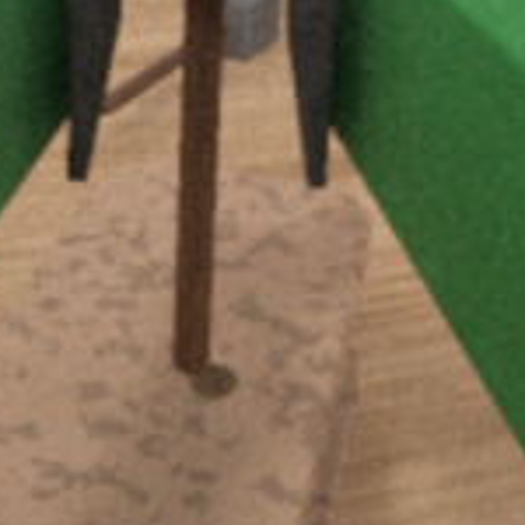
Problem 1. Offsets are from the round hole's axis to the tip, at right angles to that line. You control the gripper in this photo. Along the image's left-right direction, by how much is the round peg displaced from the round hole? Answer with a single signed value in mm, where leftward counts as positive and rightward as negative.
+2.5 mm
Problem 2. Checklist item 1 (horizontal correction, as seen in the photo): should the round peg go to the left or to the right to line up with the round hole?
Right
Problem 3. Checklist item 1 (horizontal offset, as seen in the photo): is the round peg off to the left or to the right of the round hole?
Left
